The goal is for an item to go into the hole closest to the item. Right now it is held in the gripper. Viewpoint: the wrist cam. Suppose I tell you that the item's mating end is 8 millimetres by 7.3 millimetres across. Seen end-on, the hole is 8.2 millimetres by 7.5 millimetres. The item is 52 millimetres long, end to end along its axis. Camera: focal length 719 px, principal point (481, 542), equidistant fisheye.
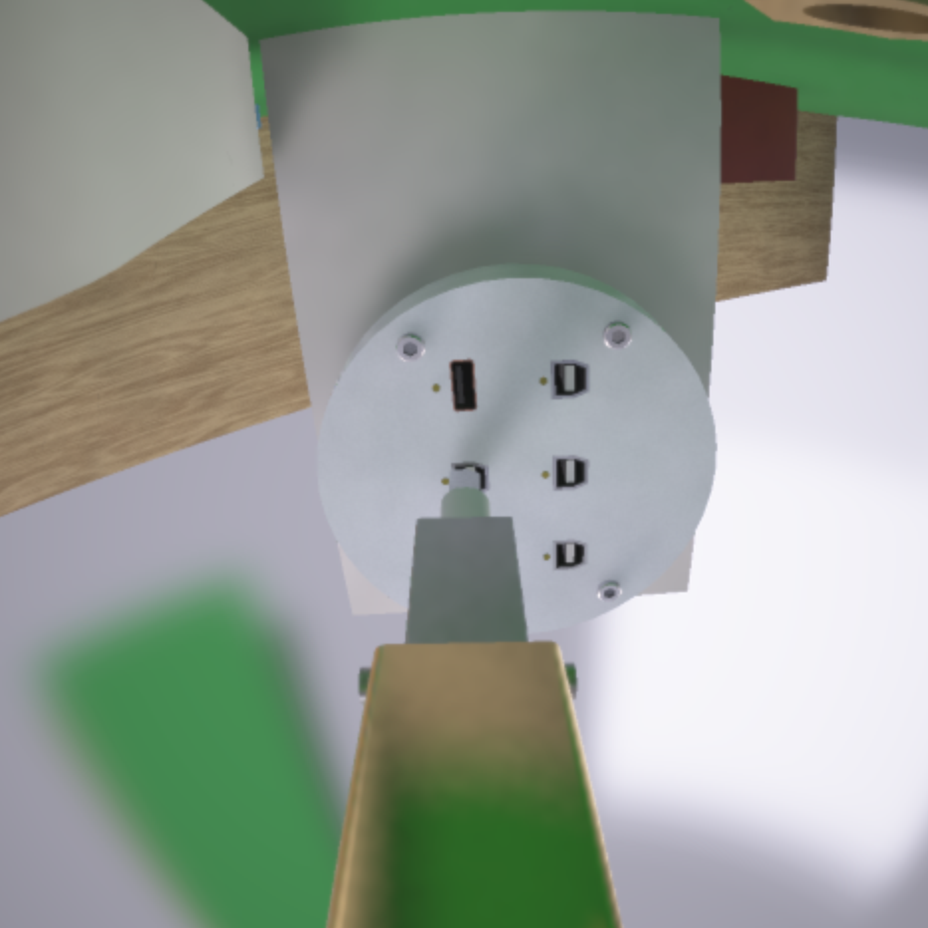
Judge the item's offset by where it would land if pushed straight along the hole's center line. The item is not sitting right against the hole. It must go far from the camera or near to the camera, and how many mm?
Far from the camera, by 1.3 mm.
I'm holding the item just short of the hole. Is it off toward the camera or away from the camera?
It's off toward the camera.
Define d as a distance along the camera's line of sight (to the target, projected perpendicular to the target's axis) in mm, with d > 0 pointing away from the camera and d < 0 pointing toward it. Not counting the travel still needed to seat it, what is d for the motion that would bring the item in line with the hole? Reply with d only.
1.3
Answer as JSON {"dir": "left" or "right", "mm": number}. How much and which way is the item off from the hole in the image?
{"dir": "left", "mm": 1.6}
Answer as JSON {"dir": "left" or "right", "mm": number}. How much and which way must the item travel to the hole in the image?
{"dir": "right", "mm": 1.6}
